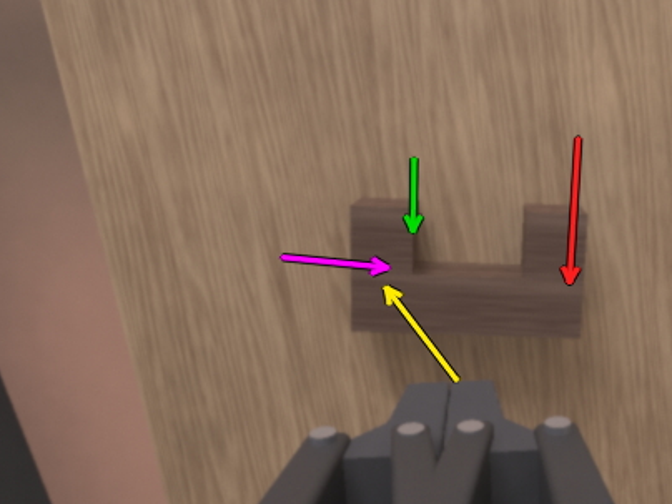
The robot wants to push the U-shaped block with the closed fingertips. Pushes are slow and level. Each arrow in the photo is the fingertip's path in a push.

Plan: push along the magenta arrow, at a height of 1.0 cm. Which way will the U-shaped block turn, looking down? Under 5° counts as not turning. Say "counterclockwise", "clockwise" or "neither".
neither
